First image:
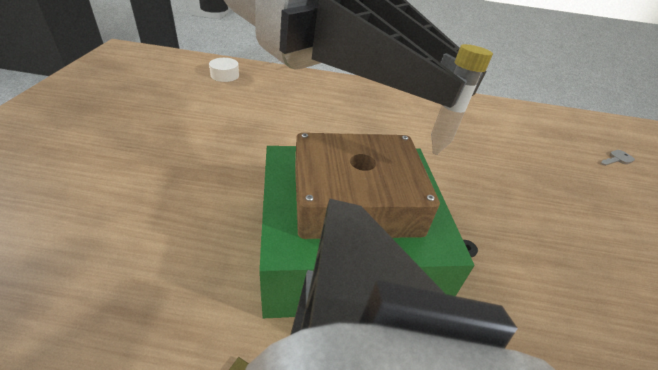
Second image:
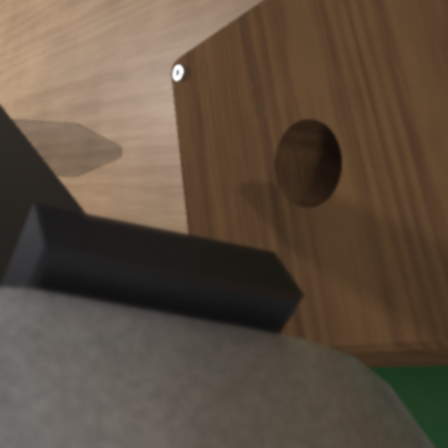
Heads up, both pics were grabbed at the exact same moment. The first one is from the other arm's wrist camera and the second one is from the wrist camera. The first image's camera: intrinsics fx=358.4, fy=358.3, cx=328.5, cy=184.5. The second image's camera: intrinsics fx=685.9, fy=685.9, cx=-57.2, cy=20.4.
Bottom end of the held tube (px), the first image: (435, 153)
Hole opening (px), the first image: (362, 162)
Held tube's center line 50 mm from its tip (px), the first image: (468, 69)
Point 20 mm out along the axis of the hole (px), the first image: (368, 135)
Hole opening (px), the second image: (306, 162)
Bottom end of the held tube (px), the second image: (119, 151)
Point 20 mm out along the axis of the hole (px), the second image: (214, 146)
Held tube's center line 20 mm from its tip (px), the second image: (39, 147)
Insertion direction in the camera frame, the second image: [0.95, 0.19, 0.23]
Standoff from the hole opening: 16.2 mm
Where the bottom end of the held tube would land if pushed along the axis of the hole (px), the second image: (179, 161)
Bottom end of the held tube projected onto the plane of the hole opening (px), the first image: (427, 174)
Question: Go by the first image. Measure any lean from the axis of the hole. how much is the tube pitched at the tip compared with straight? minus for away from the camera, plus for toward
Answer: +6°
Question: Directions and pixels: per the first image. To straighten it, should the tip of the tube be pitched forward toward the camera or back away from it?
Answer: The tip should be pitched back away from the camera.
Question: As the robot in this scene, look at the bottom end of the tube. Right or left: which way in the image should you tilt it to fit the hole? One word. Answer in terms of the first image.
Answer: right
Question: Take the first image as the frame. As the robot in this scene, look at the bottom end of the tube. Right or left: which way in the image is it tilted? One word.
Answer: left
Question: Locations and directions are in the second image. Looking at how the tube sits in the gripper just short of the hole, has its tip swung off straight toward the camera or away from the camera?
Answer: Its tip has swung 2° toward the camera.
